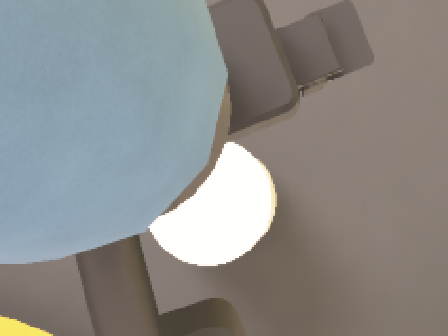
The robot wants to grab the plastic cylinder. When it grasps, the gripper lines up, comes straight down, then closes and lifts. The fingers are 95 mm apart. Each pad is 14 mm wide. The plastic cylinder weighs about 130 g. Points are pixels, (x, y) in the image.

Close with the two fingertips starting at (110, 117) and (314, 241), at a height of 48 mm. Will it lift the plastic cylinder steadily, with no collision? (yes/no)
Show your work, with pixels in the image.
Way in: clear.
The fingers overlap it by 36 mm from their tips.
Width at the pads: 47 mm
Once gripped, the pads press on it head-on.
Weight: about 130 g
Center of mass: (215, 200), 7 mm horizontally from the middle of where it's gripped
The pads can hold that.
Answer: yes
